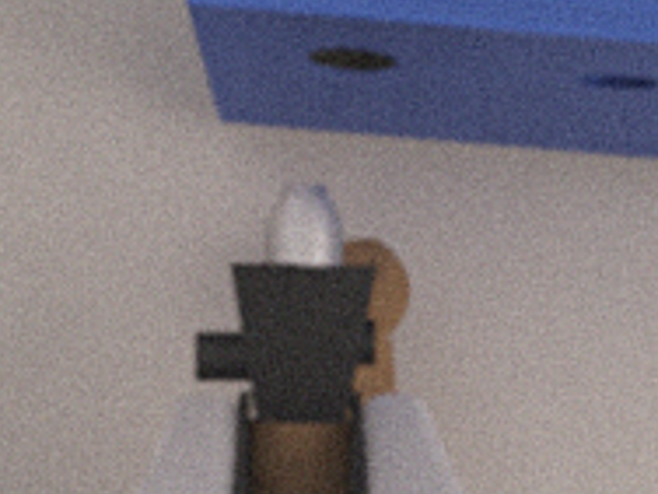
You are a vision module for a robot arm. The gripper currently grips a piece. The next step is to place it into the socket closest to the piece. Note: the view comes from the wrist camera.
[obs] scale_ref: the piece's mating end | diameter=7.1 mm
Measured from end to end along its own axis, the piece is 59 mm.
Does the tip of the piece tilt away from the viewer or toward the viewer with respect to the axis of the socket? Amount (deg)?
Toward, 6°
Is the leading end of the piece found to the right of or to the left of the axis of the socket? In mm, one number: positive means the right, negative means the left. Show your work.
Tip at (305, 185), socket at (353, 60)
Gap along the axis ≈ 11.3 mm
Pushed straight in, it lands at (315, 62)
Its miss has a component of 37.2 px to the left
Scale that way ≈ 10.97 px/mm
Offset = 37.2 / 10.97 = 3.4 mm
Answer: -3.4
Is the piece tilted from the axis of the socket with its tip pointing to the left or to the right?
Left
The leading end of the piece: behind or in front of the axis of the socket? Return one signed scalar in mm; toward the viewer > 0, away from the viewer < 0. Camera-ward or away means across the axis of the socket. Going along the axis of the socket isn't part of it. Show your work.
Tip at (305, 185), socket at (353, 60)
Gap along the axis ≈ 11.3 mm
Pushed straight in, it lands at (315, 62)
Its miss has a component of 5.0 px away from the viewer
Scale that way ≈ 2.72 px/mm
Offset = 5.0 / 2.72 = 1.8 mm
Answer: -1.8
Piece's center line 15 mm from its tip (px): (302, 348)
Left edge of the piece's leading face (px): (285, 184)
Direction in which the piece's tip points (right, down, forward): [0.02, -0.99, -0.10]
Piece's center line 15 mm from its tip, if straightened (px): (291, 348)
